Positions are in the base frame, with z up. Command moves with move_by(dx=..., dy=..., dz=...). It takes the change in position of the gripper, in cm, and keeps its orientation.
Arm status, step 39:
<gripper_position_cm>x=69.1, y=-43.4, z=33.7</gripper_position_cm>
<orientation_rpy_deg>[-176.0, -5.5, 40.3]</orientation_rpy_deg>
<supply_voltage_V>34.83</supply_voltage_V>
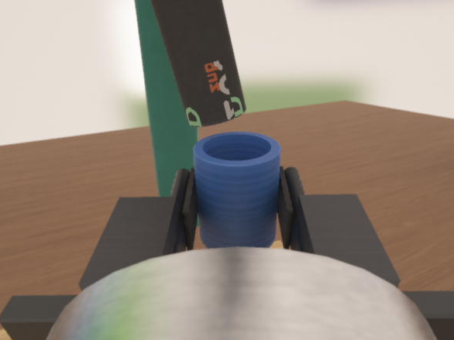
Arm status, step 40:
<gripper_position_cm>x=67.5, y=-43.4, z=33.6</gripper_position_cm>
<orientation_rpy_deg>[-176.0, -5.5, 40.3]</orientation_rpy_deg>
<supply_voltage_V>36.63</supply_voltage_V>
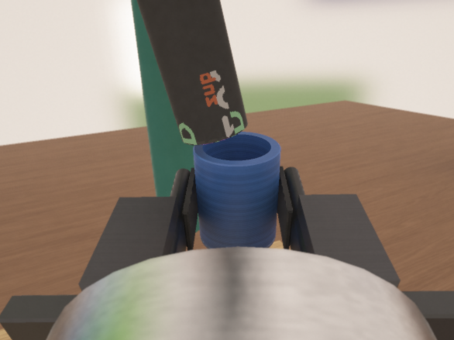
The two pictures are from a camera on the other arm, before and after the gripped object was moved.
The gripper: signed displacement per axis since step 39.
x=-1.6, y=0.0, z=-0.1
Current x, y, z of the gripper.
x=67.5, y=-43.4, z=33.6
